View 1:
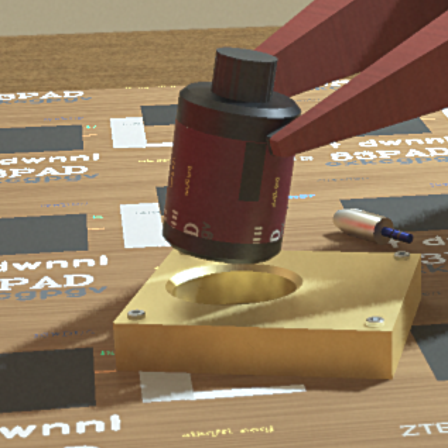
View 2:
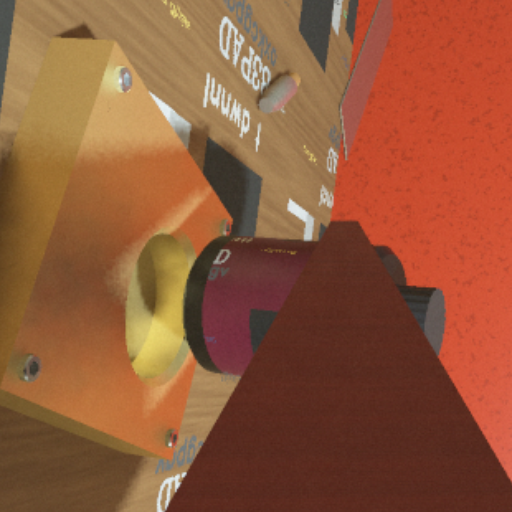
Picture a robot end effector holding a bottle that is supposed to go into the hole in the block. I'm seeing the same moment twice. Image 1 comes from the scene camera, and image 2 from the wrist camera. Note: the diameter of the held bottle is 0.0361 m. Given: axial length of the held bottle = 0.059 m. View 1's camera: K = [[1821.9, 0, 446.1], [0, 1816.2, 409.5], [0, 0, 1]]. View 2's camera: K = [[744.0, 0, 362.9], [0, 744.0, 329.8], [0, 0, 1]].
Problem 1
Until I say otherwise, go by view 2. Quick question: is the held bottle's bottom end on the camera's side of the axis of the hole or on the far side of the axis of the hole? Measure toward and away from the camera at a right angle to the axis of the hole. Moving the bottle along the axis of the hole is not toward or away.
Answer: far side

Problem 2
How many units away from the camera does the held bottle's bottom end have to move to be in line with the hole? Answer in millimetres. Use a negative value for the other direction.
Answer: -4
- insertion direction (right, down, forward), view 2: [-0.97, -0.12, 0.19]
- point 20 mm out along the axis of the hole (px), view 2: (239,316)
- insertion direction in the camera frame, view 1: [0.00, 0.93, 0.37]
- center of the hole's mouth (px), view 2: (166,307)
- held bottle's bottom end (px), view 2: (218,303)

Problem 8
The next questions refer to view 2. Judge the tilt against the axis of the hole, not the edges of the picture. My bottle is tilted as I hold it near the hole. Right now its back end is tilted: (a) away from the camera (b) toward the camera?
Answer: b

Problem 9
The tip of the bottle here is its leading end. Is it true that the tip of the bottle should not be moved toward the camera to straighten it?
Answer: No
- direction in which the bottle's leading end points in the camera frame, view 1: [-0.17, 0.92, 0.34]
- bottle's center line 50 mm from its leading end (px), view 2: (398,322)
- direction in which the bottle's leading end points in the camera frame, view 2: [-0.93, -0.10, 0.36]
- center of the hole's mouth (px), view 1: (234,283)
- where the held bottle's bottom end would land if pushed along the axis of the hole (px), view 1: (222,286)
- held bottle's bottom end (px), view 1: (220,247)
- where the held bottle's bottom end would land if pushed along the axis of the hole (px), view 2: (174,298)

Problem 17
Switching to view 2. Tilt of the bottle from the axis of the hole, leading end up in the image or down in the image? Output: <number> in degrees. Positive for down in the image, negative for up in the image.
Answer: 1

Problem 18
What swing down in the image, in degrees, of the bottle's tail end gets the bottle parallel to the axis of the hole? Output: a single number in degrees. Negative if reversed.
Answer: 1
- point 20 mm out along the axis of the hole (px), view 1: (231,220)

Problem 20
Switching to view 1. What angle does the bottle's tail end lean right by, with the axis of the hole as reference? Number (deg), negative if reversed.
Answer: 10

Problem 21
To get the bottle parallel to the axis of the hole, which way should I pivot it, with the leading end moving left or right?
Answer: right

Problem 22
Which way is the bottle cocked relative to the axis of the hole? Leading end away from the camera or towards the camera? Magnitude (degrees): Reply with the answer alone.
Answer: 0°
